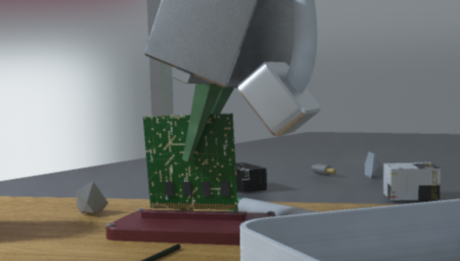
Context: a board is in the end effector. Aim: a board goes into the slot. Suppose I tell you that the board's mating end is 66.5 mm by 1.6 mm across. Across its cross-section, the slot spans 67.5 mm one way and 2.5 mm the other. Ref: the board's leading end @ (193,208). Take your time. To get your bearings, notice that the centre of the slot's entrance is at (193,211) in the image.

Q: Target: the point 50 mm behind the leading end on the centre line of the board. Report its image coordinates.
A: (188,138)
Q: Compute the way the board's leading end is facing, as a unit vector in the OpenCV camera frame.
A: [0.08, 0.97, 0.22]
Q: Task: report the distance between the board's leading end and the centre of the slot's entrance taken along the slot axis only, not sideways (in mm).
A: 2.5 mm
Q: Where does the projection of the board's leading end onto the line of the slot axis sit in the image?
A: (192,208)
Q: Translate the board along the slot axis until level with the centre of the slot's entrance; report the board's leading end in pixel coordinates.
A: (193,212)
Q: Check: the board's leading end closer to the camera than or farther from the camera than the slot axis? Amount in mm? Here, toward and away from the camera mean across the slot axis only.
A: Can't tell exactly from this view: probably between 8.0 mm closer and 10.0 mm farther. I'd look again from closer, or from another side.
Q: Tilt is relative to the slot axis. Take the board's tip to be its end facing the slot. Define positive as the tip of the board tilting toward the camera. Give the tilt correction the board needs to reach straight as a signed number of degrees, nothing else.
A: 3
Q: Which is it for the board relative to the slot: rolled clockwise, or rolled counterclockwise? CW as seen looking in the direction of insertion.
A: clockwise
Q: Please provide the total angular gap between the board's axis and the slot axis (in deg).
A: 4°
